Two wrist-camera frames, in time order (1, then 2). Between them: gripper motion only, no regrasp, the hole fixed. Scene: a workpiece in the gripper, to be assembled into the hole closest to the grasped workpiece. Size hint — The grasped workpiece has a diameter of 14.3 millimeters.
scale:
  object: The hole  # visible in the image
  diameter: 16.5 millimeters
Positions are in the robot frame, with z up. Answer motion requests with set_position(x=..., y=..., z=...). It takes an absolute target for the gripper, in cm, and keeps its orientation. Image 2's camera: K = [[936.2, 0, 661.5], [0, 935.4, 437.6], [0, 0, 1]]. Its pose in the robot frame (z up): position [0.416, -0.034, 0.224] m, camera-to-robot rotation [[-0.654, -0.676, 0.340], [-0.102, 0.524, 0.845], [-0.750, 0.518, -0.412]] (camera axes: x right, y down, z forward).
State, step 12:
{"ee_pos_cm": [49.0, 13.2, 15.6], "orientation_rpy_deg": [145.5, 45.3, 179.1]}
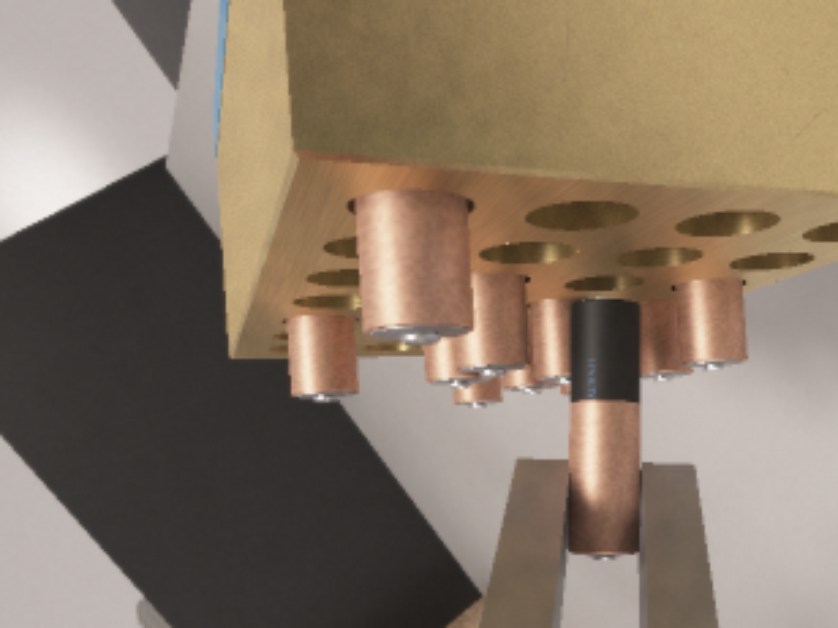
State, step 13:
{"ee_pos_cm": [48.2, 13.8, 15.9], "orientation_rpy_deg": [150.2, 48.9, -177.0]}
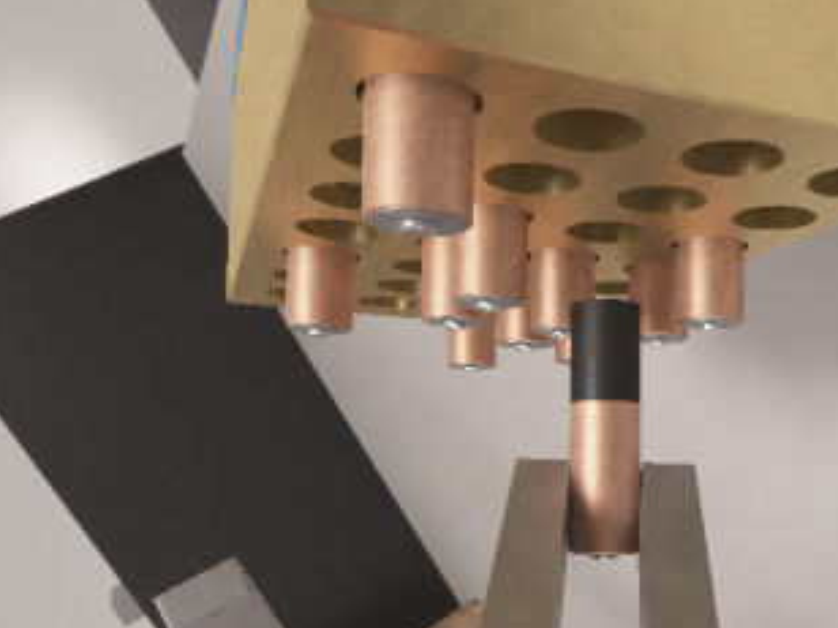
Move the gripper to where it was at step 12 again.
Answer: set_position(x=49.0, y=13.2, z=15.6)
